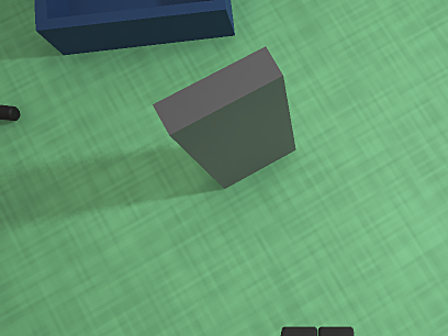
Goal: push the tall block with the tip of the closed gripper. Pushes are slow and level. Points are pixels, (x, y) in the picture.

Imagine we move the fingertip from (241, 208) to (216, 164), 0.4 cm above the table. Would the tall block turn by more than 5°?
Yes
